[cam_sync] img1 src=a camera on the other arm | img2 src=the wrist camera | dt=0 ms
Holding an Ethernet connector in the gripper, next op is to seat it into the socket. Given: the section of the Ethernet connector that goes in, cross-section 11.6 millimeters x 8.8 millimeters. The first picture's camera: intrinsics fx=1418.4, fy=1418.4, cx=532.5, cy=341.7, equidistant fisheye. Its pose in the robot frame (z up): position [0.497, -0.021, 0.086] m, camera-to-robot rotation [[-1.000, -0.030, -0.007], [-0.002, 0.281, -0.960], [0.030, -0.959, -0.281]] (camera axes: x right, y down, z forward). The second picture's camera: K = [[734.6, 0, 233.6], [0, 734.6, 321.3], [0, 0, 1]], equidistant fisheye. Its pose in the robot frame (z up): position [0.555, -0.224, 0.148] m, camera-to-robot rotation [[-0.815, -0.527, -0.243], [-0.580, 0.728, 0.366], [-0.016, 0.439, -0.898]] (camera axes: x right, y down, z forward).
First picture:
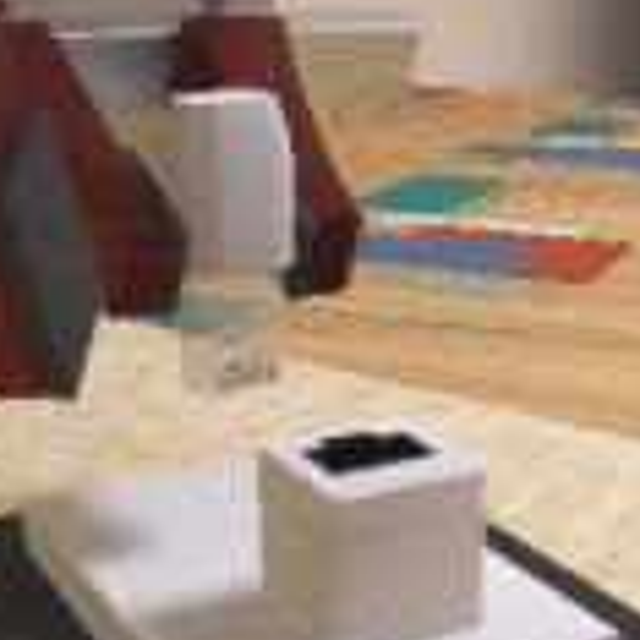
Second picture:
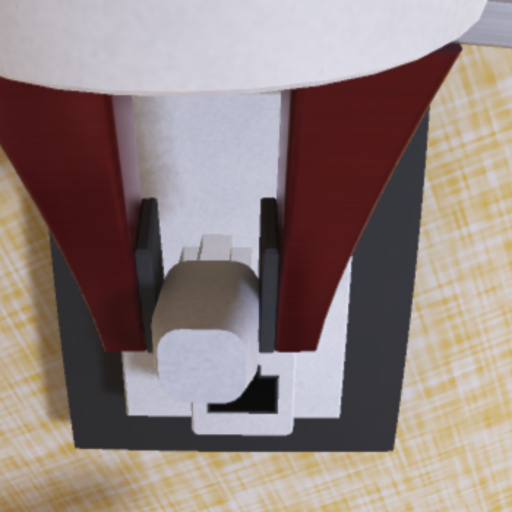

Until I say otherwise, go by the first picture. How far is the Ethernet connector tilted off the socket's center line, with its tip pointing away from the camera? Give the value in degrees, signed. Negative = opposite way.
1
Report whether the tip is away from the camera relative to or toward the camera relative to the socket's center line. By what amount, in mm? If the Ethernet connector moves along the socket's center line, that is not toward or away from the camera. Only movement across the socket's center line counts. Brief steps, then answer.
The first picture: tip at [234, 383], socket at [369, 453]
The second picture: tip at [217, 264], socket at [242, 394]
Let g be the gap along the axis, d the offset away from the first picture's camera, and s the offset to the right in the first picture
s ≈ -15.5 mm
In the first picture it looks 8.6 mm out along the axis: 0.93 g + 0.36 d + 0.02 s = 8.6
In the second picture it looks -21.9 mm out along the axis: 0.53 g - 0.77 d + 0.37 s = -21.9
Solving: g = 1.1 mm, d = 21.8 mm
Answer: away, 21.8 mm
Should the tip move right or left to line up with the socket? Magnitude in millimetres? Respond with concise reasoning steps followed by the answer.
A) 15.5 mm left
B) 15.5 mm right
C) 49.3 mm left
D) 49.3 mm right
Tip at [234, 383], socket at [369, 453]
Gap along the axis ≈ 1.2 mm
Pushed straight in, it lands at [234, 392]
Its miss has a component of 132.7 px left
Scale that way ≈ 8.57 px/mm
Offset = 132.7 / 8.57 = 15.5 mm
Answer: B
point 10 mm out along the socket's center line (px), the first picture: [368, 365]
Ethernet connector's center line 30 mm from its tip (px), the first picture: [223, 141]
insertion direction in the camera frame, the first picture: [-0.03, 0.96, 0.28]
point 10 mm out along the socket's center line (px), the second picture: [242, 424]
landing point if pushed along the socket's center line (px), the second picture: [218, 261]
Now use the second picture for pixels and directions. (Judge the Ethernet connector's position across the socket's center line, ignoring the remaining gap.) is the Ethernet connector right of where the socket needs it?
no
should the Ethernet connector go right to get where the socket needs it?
yes
